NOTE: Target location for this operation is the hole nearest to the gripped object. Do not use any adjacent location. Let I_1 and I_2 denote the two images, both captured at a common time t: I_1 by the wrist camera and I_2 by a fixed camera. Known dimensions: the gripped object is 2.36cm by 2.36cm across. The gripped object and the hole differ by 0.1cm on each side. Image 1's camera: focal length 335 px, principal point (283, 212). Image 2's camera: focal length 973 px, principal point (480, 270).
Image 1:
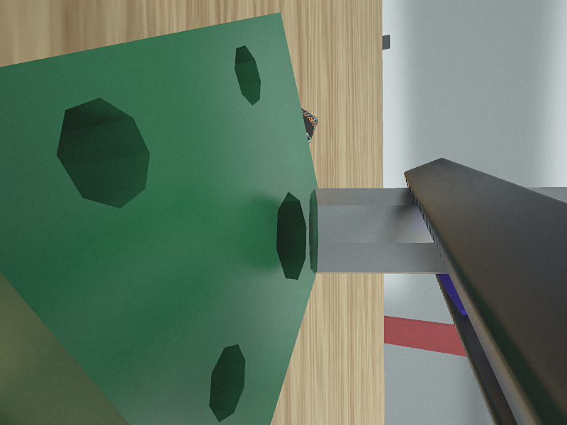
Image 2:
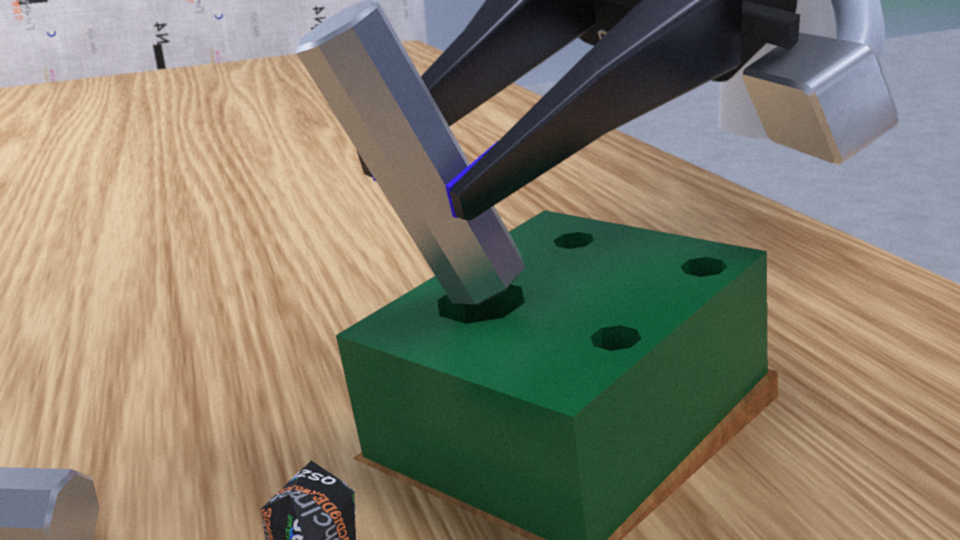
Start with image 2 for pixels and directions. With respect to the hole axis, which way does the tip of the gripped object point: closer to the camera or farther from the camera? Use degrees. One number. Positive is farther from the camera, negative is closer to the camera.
+2

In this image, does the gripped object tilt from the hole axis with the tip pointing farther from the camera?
yes

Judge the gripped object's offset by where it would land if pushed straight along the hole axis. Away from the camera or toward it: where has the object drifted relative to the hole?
Toward it

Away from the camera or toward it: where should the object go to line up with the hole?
Away from it

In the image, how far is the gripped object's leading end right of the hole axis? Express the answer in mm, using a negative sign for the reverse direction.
+3.1

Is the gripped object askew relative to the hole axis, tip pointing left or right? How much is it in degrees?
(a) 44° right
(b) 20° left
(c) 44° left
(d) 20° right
d

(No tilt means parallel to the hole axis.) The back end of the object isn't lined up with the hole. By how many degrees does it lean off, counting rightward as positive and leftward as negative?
-20°
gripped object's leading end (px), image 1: (310, 231)
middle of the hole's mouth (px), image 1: (293, 236)
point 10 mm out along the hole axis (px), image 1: (324, 235)
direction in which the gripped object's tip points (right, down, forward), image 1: [-1.00, 0.00, 0.03]
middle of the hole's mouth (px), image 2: (480, 301)
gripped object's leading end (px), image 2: (488, 280)
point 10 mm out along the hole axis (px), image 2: (476, 270)
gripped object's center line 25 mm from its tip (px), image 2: (447, 212)
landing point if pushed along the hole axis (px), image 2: (491, 300)
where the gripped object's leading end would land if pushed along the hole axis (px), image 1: (289, 232)

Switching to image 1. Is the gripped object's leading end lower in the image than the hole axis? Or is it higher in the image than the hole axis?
higher

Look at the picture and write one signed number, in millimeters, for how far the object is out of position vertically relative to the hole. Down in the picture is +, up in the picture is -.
-1.2 mm
